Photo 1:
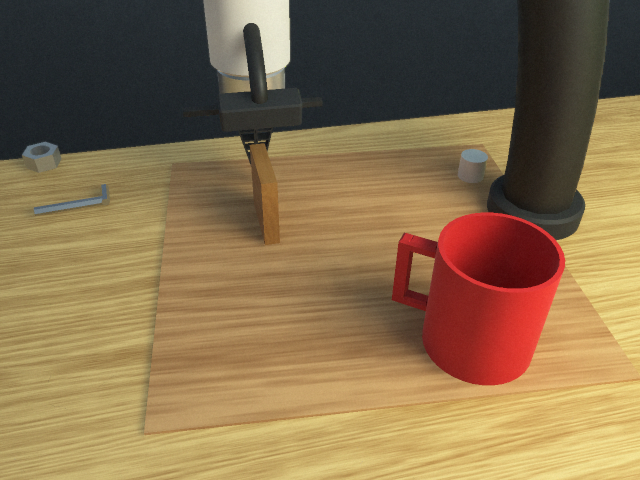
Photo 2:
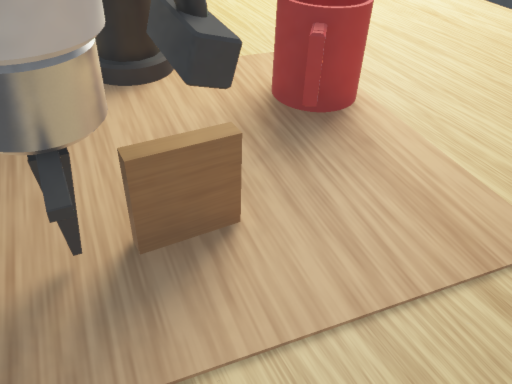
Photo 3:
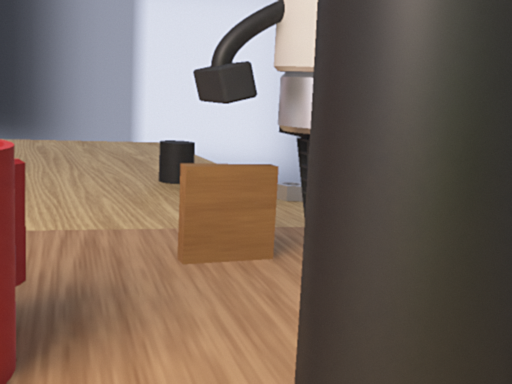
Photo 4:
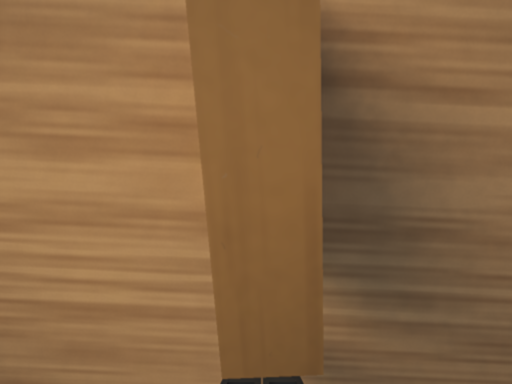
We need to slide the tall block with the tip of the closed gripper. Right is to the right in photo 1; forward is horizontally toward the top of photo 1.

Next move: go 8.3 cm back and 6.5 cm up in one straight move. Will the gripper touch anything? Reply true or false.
true
